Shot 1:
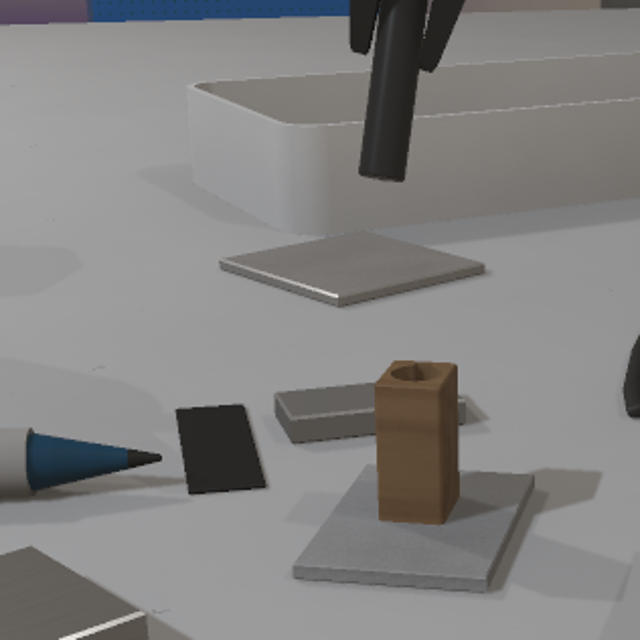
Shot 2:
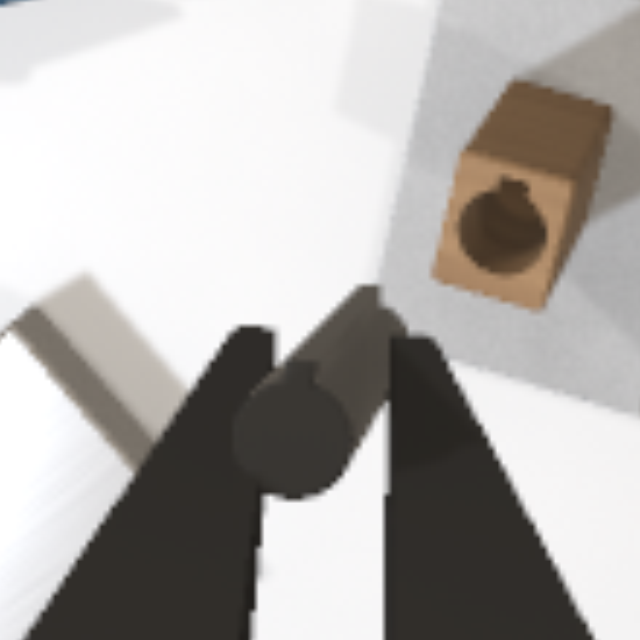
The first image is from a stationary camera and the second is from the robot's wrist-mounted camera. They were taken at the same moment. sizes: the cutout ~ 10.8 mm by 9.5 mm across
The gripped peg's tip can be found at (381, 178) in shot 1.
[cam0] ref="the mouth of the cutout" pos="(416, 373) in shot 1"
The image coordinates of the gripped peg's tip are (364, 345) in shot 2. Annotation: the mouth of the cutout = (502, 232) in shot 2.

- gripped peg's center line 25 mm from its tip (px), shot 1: (399, 36)
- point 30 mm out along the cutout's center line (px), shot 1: (412, 212)
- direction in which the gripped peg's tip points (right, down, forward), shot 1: [-0.14, 0.99, 0.09]
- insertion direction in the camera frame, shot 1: [-0.01, 0.93, 0.37]
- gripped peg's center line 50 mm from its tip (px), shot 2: (293, 438)
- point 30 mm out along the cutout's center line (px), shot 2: (437, 343)
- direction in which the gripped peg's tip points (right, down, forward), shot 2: [0.18, -0.10, 0.98]
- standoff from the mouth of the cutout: 35.7 mm
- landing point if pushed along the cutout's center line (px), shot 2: (451, 213)
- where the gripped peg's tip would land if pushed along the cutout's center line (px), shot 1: (387, 370)
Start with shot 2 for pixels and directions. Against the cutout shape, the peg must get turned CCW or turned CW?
CW
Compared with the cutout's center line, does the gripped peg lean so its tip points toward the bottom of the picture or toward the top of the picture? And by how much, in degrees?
down, 16.2°
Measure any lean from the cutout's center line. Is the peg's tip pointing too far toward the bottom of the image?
Yes
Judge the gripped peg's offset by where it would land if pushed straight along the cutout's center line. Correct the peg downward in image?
Yes
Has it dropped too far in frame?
No
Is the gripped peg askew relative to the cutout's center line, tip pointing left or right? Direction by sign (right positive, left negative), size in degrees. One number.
-8.0
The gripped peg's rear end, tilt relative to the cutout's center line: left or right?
right
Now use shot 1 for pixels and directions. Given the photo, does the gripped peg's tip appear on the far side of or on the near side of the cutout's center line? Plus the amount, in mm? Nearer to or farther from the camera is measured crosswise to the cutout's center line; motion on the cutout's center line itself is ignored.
far side, 1.8 mm
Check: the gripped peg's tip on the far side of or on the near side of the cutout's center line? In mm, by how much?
far side, 1.8 mm
